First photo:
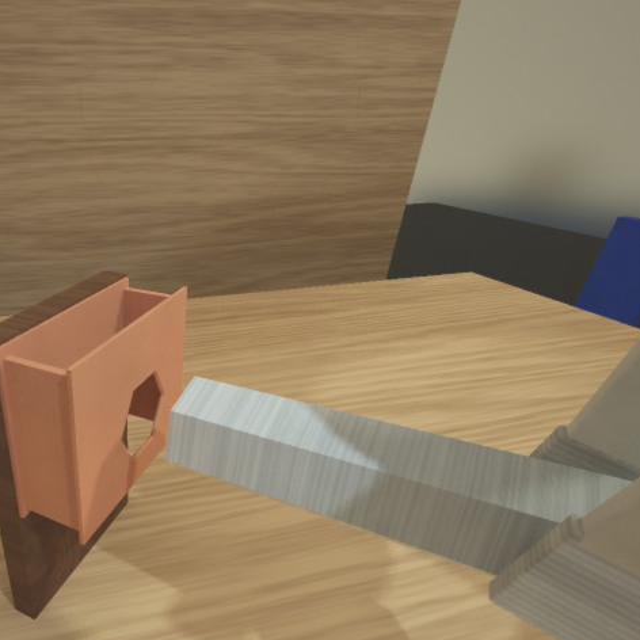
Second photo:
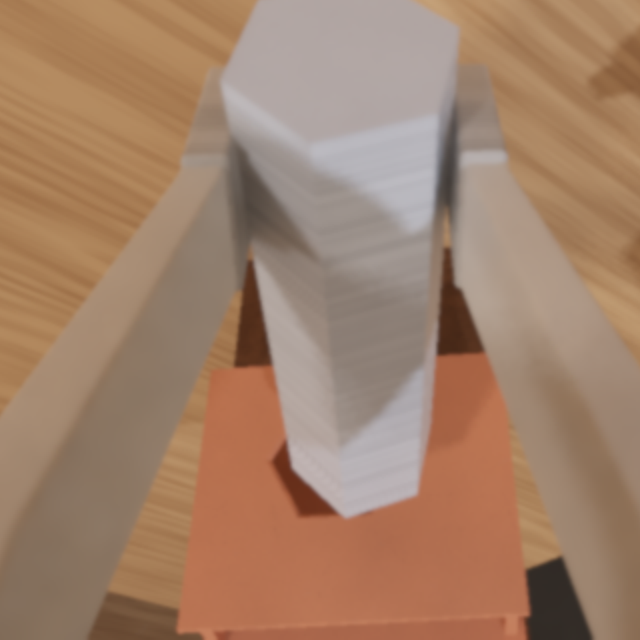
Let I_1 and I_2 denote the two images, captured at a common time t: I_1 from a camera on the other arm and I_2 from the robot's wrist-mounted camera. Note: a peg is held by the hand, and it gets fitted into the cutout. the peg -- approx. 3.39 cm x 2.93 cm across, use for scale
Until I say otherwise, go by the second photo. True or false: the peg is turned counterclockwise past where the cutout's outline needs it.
True
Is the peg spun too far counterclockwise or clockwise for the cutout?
Counterclockwise
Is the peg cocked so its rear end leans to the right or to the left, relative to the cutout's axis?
Right
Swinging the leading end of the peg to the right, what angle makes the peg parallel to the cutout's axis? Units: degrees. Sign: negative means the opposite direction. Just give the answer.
4
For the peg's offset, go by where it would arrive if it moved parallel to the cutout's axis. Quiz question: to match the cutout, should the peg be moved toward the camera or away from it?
Away from it
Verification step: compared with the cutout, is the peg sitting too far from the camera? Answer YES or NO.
NO
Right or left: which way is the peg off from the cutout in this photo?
It's off to the right.
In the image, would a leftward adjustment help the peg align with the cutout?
Yes
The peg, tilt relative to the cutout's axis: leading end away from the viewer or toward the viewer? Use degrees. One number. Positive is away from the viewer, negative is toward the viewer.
4
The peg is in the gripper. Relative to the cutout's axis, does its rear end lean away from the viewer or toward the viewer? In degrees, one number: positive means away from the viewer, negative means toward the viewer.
-4
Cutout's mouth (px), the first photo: (144, 416)
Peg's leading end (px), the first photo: (188, 423)
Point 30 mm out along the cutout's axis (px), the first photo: (219, 437)
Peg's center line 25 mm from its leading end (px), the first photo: (259, 444)
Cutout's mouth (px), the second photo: (336, 455)
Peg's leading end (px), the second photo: (362, 447)
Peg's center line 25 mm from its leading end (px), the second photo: (360, 398)
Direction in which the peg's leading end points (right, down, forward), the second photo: [-0.01, 0.67, 0.74]
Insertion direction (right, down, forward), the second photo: [0.08, 0.70, 0.71]
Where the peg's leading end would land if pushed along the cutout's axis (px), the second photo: (371, 486)
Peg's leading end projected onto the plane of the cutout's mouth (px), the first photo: (133, 407)
